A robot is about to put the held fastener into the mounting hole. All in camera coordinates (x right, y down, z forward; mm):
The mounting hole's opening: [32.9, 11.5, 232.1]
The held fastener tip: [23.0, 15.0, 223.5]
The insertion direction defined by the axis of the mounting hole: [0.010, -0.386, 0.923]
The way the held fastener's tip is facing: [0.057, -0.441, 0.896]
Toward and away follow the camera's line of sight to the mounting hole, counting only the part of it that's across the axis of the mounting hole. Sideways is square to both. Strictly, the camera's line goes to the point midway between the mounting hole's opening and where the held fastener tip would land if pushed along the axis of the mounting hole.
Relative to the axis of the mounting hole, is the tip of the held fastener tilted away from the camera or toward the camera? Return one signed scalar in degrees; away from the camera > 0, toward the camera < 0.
-3
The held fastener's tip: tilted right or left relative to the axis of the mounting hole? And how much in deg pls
Right, 4°
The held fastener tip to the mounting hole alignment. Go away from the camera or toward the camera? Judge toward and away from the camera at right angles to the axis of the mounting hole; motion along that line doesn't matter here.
Away
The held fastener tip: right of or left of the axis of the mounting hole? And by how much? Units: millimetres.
Left, 9 mm
